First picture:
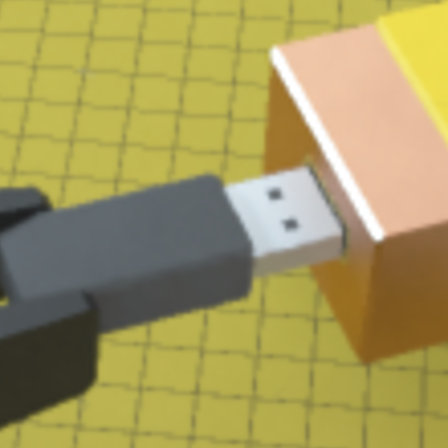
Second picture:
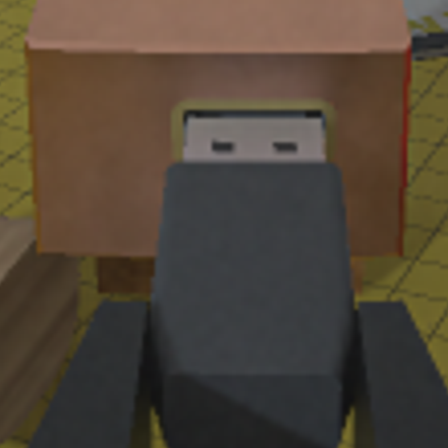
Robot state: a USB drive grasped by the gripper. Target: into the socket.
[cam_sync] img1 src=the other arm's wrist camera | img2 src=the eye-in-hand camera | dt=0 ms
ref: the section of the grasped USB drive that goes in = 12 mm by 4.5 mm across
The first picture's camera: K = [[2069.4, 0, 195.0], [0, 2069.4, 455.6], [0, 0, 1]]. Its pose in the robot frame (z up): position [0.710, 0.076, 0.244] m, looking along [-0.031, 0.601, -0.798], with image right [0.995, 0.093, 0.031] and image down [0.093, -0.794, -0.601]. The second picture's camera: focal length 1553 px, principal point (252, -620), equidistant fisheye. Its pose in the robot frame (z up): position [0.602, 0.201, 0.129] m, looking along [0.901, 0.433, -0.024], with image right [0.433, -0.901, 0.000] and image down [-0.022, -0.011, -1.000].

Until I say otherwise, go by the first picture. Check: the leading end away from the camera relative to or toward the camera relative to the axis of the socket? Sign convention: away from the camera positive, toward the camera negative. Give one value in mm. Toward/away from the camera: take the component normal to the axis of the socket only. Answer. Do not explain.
0.2

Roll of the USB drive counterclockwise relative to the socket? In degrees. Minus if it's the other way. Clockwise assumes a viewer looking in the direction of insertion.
0.0

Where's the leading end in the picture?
(324, 211)

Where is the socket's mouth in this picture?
(326, 209)

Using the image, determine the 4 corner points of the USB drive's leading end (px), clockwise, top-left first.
(307, 165), (344, 233), (341, 258), (305, 191)

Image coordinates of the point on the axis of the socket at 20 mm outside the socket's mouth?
(173, 247)

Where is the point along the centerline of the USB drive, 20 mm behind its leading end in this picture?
(171, 249)

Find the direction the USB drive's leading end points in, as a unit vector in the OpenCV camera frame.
[0.94, -0.26, 0.23]

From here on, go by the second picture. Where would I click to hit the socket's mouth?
(253, 134)

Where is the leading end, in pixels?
(254, 137)

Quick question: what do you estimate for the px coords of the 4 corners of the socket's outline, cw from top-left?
(182, 109), (325, 109), (324, 157), (183, 157)

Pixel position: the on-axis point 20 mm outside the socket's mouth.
(253, 253)

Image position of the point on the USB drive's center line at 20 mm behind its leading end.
(253, 257)

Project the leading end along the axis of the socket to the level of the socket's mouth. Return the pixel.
(254, 136)

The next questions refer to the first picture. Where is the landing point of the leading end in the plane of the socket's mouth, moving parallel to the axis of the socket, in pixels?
(326, 211)
